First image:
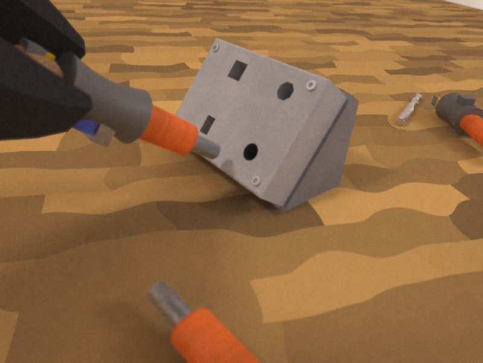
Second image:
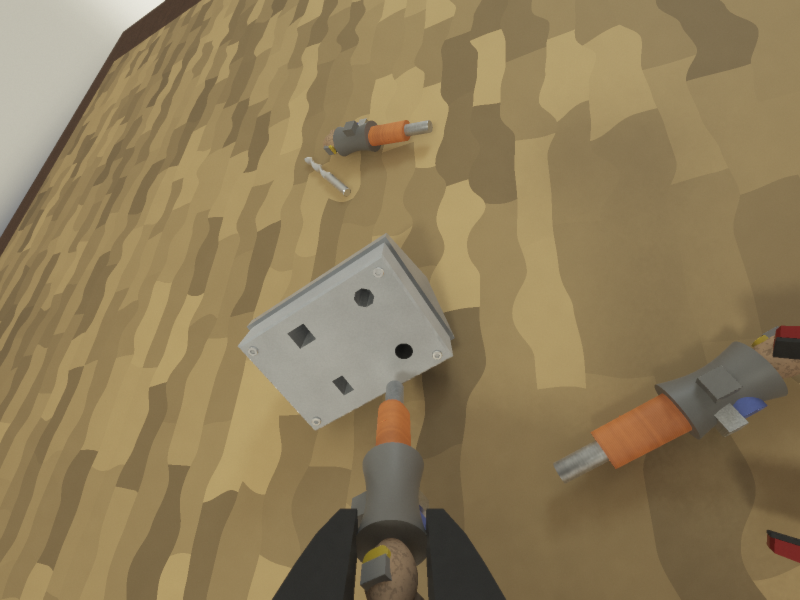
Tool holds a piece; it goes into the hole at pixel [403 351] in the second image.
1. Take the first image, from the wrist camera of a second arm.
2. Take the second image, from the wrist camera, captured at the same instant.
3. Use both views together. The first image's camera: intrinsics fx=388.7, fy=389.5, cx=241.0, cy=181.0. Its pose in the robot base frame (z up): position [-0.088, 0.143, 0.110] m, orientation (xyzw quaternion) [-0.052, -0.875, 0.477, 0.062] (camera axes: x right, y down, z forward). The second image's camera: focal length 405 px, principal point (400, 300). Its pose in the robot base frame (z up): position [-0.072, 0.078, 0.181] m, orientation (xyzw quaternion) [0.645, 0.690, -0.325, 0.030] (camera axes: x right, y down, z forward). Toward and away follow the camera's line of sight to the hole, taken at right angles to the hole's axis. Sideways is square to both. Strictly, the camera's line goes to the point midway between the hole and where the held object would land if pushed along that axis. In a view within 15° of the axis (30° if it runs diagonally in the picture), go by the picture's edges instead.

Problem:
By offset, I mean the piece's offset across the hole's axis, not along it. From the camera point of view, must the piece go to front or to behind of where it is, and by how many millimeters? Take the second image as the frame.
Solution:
To front, 12.2 mm

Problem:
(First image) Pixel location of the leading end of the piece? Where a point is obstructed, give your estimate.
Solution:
(214, 151)

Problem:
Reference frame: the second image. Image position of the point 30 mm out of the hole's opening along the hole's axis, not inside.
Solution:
(402, 390)

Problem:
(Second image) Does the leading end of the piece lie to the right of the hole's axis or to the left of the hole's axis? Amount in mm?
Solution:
3.4 mm left

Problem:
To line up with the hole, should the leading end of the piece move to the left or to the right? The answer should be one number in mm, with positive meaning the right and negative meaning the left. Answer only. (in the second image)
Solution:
3.4

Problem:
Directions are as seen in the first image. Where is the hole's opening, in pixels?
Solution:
(250, 151)

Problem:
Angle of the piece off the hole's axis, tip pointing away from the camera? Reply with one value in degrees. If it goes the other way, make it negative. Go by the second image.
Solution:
0.1

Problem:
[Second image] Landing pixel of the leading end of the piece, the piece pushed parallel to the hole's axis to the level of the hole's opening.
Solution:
(395, 373)

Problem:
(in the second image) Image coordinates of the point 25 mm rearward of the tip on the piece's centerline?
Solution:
(394, 425)

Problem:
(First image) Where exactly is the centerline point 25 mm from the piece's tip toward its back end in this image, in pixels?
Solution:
(174, 134)

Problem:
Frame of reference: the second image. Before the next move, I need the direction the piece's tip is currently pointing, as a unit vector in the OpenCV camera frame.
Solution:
[0.00, -0.39, 0.92]

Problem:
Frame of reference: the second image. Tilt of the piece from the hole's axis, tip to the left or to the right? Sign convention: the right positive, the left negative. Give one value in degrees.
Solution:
-1.2

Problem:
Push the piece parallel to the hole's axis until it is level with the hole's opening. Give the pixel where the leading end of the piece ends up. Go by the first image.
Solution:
(228, 158)

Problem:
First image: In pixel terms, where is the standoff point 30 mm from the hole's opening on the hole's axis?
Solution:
(206, 129)

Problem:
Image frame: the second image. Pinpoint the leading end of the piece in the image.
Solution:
(394, 387)
